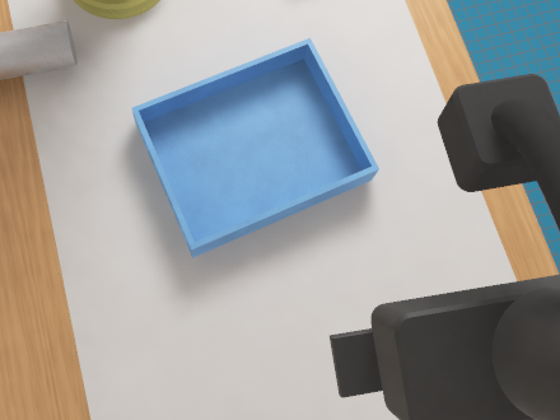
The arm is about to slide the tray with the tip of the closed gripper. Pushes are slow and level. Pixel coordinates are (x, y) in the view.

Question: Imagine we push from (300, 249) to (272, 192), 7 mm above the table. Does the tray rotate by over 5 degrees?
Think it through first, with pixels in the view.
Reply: In the view, it goes mostly up.
The center of mass is at (252, 147).
The push's line passes through the center of mass.
Pushing up, through the center of mass, slides it with almost no turn.
Answer: No.
